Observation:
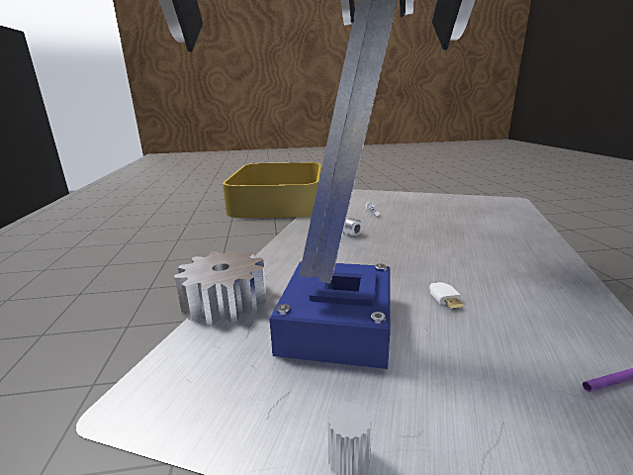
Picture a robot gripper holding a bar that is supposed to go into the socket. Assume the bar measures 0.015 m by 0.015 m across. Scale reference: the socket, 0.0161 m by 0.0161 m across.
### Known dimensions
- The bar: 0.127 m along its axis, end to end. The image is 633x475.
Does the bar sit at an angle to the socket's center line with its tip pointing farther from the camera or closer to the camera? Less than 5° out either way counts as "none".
closer
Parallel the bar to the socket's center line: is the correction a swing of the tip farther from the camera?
yes
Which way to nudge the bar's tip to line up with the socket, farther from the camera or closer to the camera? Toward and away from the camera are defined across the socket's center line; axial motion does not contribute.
farther
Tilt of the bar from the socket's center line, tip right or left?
left
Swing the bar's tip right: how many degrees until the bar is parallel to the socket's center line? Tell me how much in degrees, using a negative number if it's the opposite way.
13
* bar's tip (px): (316, 274)
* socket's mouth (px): (344, 281)
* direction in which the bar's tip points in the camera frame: [-0.21, 0.95, 0.23]
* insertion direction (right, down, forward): [0.02, 0.93, 0.37]
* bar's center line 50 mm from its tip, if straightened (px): (314, 171)
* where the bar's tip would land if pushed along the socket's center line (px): (317, 294)
